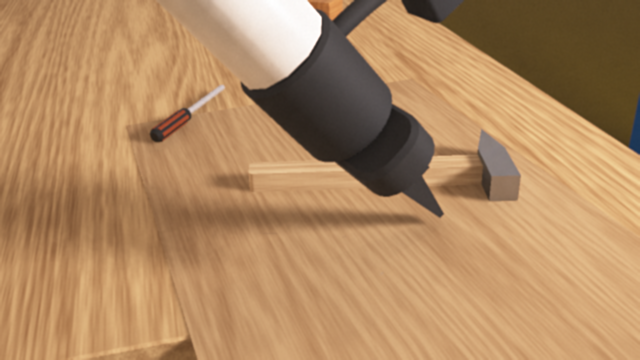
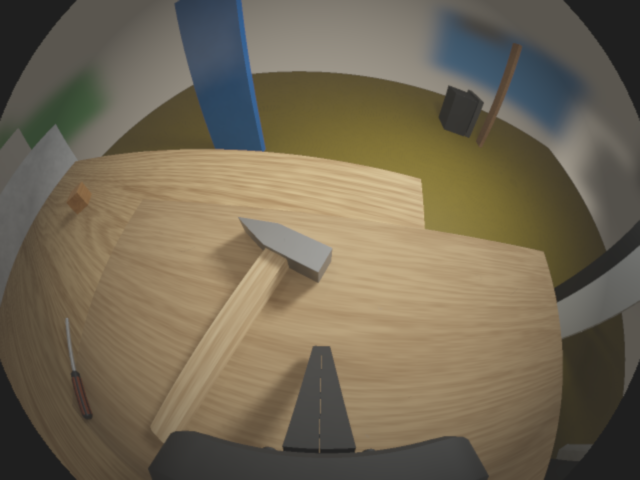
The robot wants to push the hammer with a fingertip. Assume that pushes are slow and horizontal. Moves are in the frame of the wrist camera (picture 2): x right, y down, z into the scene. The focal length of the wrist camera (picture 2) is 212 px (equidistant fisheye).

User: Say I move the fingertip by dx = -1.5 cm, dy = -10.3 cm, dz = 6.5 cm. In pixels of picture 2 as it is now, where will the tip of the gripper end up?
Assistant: [306, 217]

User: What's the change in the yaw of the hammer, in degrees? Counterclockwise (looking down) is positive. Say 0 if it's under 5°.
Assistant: 62
